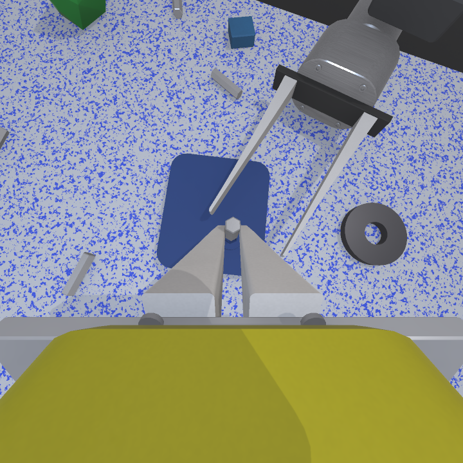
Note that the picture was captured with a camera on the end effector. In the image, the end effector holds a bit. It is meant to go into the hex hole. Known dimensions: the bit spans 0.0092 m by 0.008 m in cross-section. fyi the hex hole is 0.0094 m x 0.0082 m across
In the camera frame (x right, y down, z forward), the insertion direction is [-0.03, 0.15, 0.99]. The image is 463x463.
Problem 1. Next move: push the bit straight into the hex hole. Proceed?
No. Roll the bit 6° clockwise, as seen from its top. Then slide it straight in.
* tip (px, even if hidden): (231, 234)
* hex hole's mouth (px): (230, 236)
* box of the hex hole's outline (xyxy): [224, 230, 236, 242]
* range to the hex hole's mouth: 14.6 cm
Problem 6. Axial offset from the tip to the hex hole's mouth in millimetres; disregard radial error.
Unclear when looking along the axis: roughly 3 to 18 mm. A side view would settle it.
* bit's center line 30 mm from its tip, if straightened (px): (232, 227)
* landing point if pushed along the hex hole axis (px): (230, 236)
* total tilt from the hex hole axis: 2°
